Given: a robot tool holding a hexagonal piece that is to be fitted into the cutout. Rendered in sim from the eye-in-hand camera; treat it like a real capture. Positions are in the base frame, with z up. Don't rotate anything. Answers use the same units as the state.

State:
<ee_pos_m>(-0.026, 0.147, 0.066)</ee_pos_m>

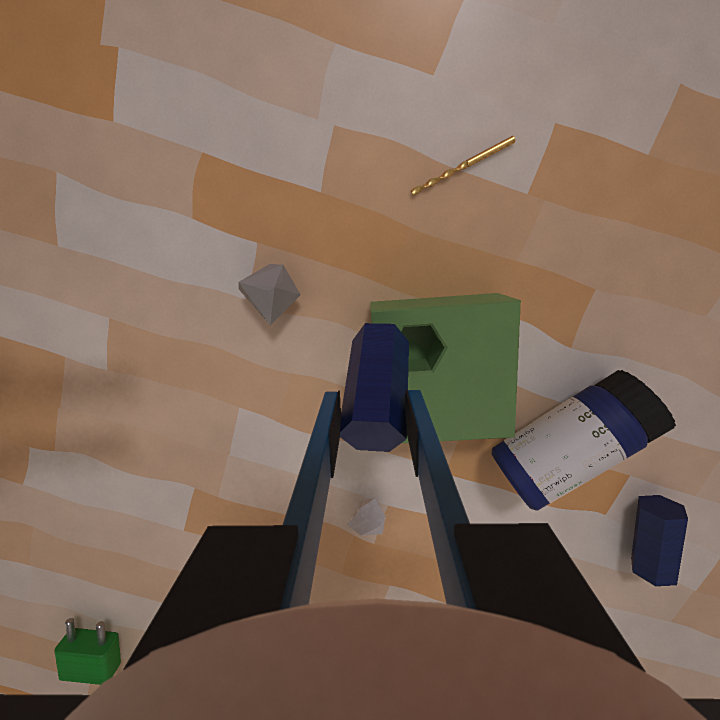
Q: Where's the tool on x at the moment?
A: -0.026

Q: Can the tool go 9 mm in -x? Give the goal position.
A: (-0.035, 0.147, 0.066)
